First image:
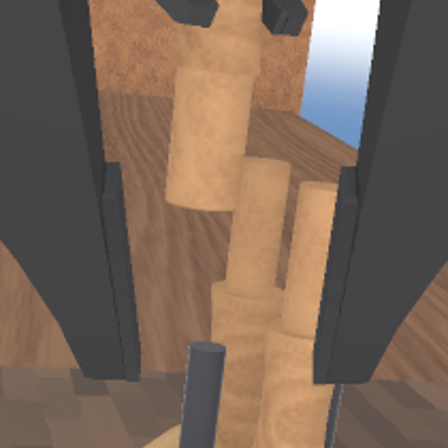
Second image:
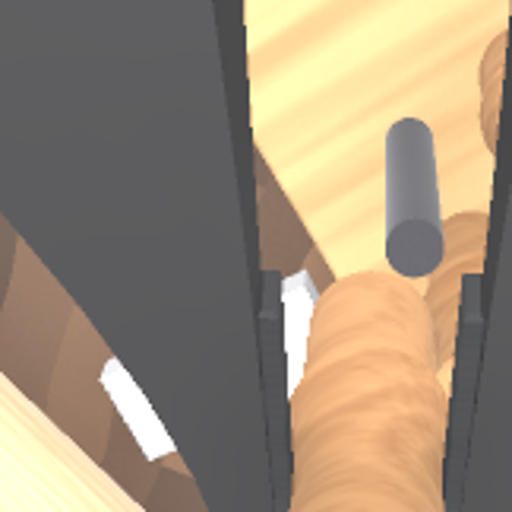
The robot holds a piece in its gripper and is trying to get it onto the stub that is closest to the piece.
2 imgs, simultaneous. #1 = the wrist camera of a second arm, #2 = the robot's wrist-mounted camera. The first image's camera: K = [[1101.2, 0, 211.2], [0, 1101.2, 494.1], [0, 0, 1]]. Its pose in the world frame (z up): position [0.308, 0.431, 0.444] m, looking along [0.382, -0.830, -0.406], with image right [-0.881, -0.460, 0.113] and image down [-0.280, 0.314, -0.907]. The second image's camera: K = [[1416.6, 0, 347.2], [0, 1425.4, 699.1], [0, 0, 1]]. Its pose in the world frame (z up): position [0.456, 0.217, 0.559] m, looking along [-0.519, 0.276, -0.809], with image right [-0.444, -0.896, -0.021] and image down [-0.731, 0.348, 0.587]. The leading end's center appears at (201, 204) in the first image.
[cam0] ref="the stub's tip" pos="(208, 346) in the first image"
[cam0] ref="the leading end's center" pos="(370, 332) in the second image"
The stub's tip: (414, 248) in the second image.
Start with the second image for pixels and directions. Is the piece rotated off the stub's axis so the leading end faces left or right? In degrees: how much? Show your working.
Leading end at (370, 332)
30 mm back along its center line: (368, 454)
If it were straight, that would be at (368, 454)
The difference has a component of 0.0 px right
At about 10.71 px/mm, that's 0.0 / 10.71 = 0.0 mm
Its back end leans asin(0.0 / 30) = 0° that way
Final answer: 0°
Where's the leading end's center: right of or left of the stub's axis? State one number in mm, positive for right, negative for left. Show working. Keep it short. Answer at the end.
Leading end at (370, 332), stub at (414, 248)
Gap along the axis ≈ 28.1 mm
Pushed straight on, it lands at (372, 247)
Its miss has a component of 42.3 px left
Scale that way ≈ 7.91 px/mm
Offset = 42.3 / 7.91 = 5.3 mm
Final answer: -5.3
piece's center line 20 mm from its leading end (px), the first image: (213, 91)
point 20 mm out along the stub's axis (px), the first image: (219, 246)
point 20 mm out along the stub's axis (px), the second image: (417, 306)
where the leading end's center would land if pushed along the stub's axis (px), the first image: (185, 348)
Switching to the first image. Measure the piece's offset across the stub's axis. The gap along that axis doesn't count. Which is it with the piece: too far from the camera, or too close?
Too close to the camera, 3.2 mm.
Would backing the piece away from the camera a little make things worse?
No
